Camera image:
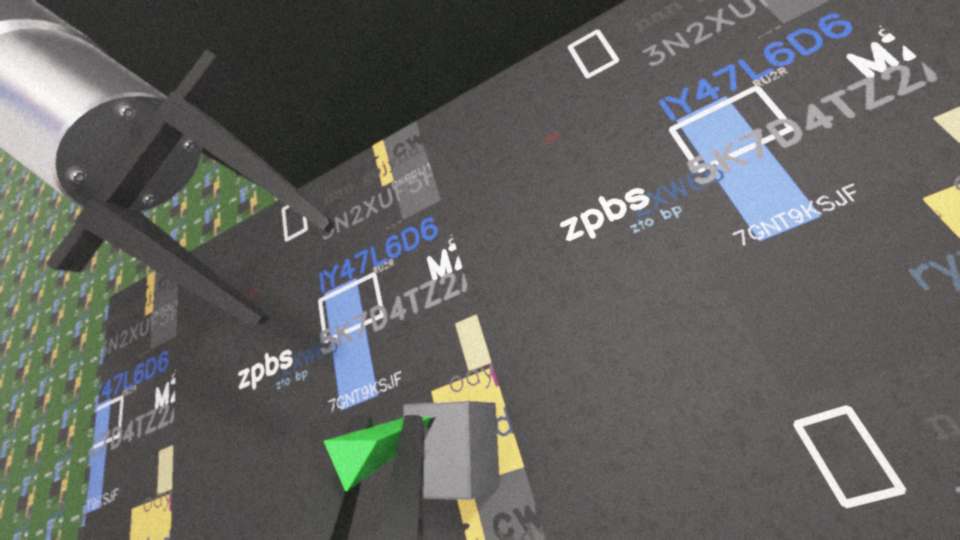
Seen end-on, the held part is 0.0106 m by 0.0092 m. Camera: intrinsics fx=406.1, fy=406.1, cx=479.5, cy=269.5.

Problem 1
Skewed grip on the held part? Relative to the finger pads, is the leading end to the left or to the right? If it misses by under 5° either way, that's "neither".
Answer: neither
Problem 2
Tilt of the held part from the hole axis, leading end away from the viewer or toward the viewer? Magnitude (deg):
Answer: 20.7° away
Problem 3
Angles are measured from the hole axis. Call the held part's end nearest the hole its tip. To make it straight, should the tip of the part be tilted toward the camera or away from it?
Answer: The tip should be tilted 20.7° toward the camera.
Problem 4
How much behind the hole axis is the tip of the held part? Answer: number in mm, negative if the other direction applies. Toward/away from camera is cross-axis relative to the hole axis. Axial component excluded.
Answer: -14.4
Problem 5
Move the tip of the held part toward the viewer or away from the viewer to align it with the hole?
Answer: away
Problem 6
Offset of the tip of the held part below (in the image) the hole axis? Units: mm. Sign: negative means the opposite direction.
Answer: -0.5
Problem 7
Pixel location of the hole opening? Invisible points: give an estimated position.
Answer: (423, 425)
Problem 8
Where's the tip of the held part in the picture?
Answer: (418, 425)
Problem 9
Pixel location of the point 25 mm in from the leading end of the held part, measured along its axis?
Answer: (407, 430)
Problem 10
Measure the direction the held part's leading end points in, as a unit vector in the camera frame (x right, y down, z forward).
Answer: [0.01, 0.29, 0.96]
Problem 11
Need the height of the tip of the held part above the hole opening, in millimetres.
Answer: 30.6
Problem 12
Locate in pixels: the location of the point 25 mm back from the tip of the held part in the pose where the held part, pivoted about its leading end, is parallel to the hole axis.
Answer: (383, 426)
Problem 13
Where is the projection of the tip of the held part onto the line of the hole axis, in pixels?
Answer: (388, 428)
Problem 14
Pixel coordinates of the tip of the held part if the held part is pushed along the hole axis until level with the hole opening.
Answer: (450, 423)
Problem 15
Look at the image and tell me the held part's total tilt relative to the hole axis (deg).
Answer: 20.9
